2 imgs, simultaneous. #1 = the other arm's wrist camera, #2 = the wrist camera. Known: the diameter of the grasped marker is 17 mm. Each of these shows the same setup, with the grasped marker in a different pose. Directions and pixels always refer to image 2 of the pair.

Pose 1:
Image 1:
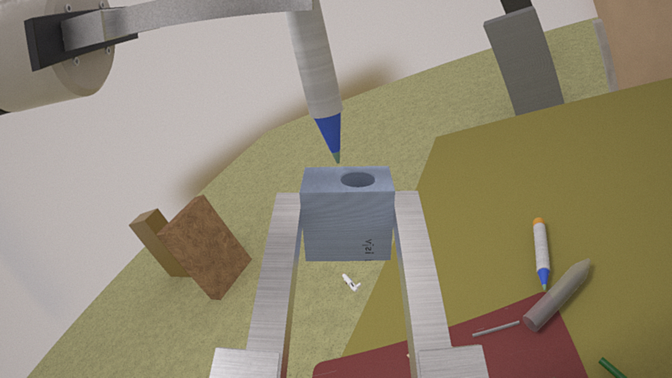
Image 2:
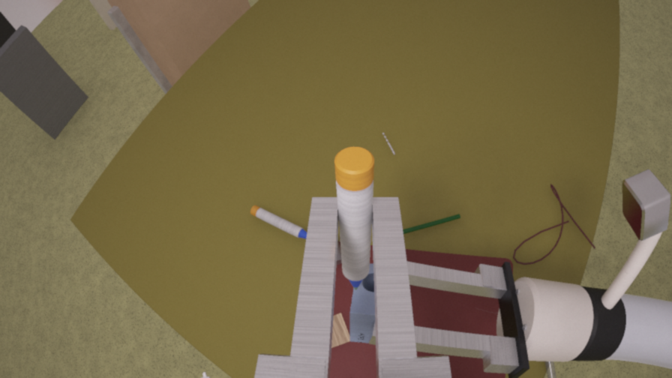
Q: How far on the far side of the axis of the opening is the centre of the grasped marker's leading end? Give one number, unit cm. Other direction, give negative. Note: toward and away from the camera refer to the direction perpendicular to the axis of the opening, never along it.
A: -0.9
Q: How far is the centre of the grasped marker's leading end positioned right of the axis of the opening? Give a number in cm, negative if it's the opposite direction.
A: -1.3
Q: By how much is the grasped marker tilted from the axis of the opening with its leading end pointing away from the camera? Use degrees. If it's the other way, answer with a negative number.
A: +10
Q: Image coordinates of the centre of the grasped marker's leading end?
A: [355, 288]
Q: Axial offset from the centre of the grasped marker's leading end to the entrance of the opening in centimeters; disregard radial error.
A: 0.3 cm

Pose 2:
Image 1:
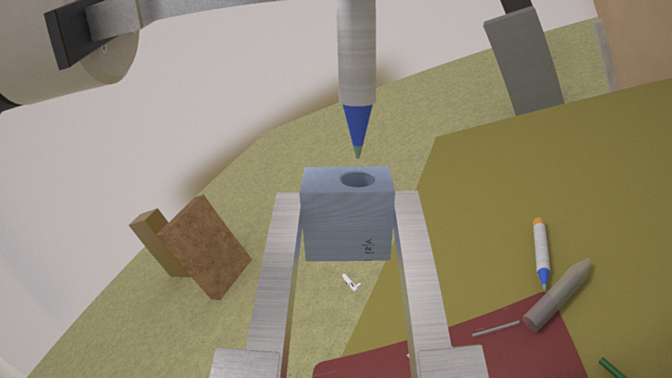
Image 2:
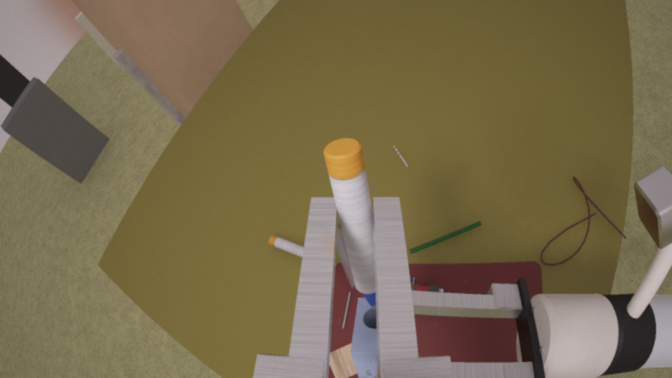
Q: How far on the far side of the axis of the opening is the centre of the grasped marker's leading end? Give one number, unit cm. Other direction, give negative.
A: 0.0
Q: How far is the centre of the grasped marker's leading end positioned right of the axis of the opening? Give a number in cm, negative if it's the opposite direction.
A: 0.0
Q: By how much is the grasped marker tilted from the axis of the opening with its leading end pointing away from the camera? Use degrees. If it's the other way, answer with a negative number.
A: 0
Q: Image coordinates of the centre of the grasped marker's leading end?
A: [373, 308]
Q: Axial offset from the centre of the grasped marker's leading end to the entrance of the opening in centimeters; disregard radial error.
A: 1.1 cm
